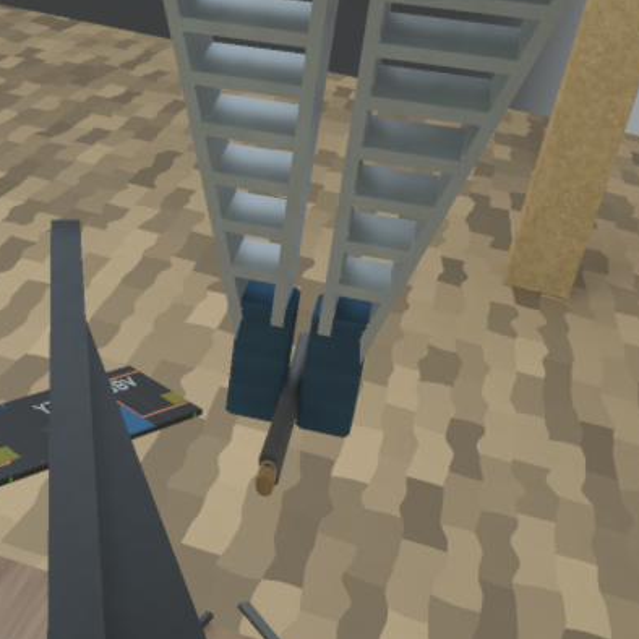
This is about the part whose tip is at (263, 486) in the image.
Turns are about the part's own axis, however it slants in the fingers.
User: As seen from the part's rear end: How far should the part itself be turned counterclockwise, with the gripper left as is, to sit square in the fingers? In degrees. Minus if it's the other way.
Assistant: 12.9

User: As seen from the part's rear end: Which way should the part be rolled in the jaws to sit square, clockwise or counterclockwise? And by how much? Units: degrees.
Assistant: Counterclockwise, 12.9 degrees

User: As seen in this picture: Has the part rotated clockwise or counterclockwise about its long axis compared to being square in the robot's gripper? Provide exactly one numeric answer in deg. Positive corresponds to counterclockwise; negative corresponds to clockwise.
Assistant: 12.9
